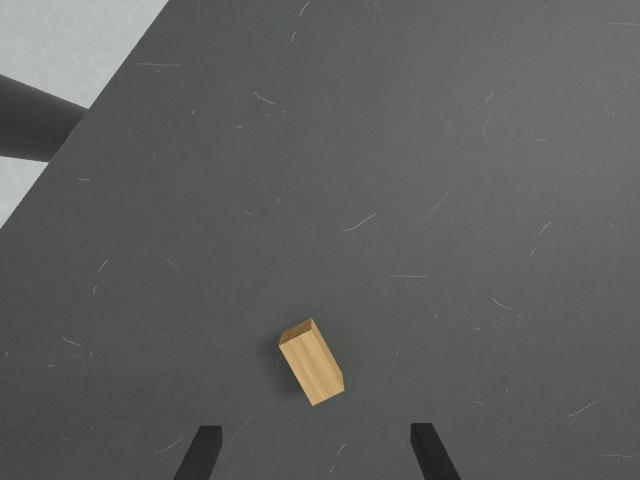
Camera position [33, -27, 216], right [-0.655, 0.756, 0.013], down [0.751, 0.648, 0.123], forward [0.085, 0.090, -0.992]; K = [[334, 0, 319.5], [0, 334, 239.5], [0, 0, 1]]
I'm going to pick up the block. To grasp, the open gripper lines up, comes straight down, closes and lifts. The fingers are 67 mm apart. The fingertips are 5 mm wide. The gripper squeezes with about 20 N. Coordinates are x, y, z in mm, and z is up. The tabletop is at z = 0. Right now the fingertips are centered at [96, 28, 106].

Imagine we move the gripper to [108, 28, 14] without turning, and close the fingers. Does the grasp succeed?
Yes

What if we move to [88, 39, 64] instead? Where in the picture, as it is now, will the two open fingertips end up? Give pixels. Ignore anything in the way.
[274, 374] and [412, 373]

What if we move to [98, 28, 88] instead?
[231, 407] and [394, 405]

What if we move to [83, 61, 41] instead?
[314, 371] and [434, 370]
